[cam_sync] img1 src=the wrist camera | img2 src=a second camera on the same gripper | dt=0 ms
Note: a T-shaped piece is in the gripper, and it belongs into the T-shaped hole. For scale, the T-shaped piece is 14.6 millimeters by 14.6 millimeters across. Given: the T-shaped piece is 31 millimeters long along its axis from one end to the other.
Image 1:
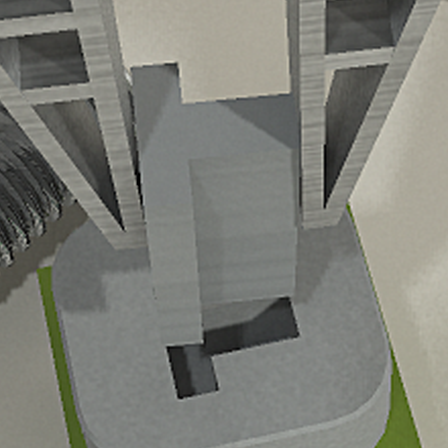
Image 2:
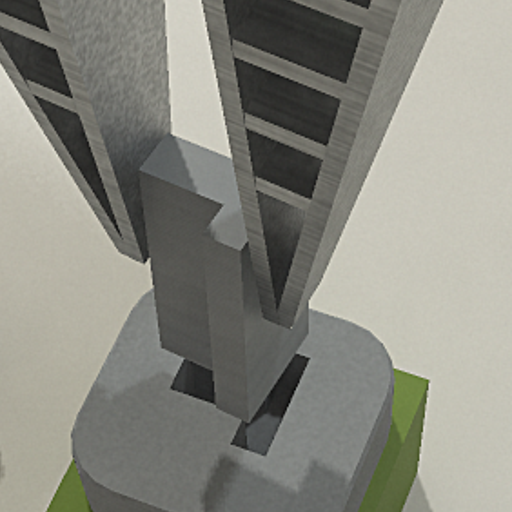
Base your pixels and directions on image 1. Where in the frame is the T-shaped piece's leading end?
(223, 278)
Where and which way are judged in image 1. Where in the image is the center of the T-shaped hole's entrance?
(229, 328)
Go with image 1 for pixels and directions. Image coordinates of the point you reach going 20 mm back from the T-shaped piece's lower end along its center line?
(219, 188)
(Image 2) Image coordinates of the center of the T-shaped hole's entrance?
(233, 387)
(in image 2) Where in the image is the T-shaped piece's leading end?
(225, 353)
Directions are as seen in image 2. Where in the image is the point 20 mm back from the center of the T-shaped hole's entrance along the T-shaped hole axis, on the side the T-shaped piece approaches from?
(223, 303)
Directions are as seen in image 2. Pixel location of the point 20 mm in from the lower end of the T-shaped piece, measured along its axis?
(218, 246)
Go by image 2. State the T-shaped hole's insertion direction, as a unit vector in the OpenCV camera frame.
[0.07, 0.45, 0.89]
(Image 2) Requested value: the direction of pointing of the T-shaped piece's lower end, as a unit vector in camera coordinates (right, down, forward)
[0.05, 0.53, 0.85]
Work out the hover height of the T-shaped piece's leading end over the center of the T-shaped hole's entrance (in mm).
9.7
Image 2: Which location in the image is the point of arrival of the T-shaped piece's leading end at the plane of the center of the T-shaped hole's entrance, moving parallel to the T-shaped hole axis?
(230, 392)
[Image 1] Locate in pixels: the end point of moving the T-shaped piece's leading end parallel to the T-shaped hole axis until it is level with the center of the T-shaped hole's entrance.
(229, 322)
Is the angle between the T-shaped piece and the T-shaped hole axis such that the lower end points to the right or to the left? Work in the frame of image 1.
Left
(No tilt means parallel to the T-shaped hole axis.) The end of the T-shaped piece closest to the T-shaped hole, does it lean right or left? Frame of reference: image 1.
It leans left.
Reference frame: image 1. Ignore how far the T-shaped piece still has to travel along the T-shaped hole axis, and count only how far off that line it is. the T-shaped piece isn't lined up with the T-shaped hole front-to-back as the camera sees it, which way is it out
back, away from the camera
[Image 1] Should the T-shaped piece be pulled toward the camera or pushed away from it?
pulled
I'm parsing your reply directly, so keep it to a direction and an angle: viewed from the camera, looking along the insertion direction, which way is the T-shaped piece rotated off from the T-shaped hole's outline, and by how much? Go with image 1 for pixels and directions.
clockwise 7°
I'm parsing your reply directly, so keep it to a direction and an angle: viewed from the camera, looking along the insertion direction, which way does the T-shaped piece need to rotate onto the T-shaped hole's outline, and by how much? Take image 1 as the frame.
counterclockwise 7°
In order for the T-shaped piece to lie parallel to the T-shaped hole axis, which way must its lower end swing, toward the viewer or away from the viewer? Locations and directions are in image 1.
Toward
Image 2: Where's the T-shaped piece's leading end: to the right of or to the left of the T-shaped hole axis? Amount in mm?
0.4 mm left
